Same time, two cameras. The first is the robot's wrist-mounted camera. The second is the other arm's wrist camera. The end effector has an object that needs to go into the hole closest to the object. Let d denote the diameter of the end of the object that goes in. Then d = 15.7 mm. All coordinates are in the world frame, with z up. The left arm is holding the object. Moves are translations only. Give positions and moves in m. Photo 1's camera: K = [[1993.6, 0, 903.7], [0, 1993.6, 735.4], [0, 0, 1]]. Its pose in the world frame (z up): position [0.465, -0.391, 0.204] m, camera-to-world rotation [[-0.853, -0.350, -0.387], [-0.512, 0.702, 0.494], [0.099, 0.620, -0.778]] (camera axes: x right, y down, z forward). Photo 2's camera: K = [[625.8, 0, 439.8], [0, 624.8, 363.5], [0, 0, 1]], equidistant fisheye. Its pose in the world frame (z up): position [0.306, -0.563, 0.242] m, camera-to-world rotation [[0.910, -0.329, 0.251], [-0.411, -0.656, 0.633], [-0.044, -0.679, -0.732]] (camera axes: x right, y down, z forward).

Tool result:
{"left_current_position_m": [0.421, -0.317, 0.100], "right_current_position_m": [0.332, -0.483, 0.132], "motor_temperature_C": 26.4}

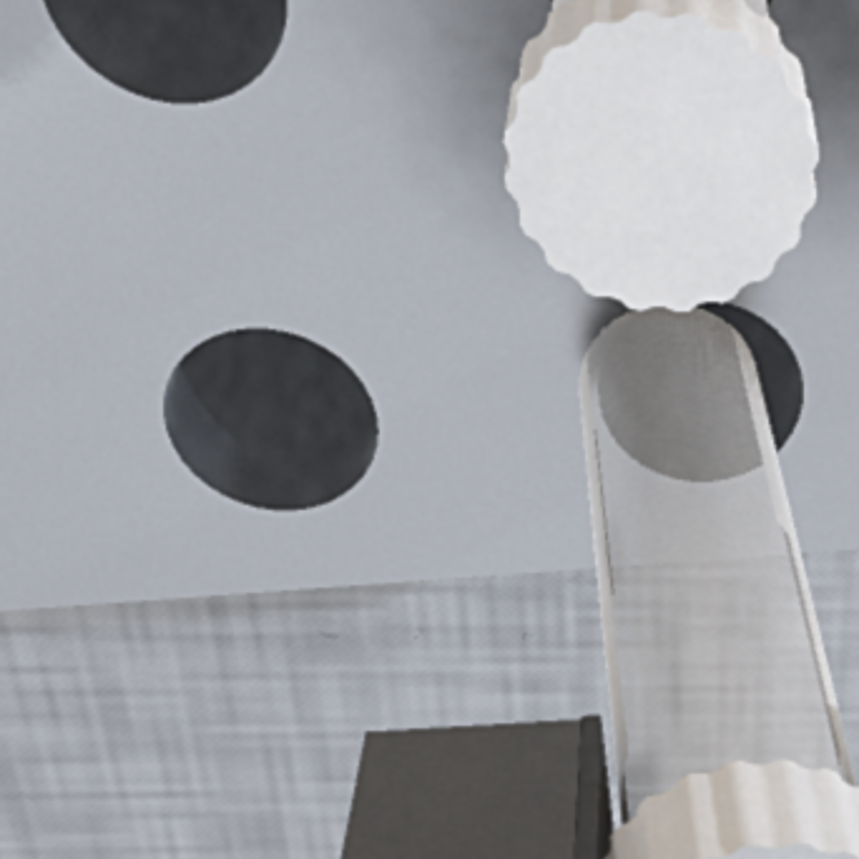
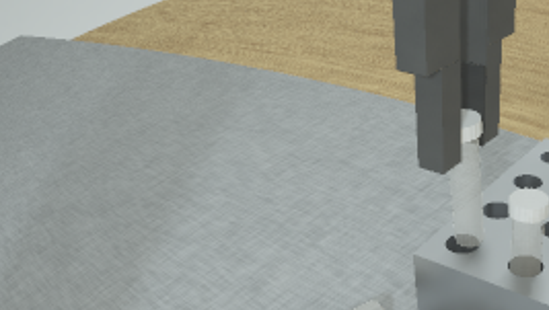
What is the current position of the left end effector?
[0.421, -0.317, 0.100]
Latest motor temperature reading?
26.4 C
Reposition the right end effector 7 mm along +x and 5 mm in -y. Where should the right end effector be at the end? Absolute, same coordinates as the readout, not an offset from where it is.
[0.339, -0.488, 0.132]
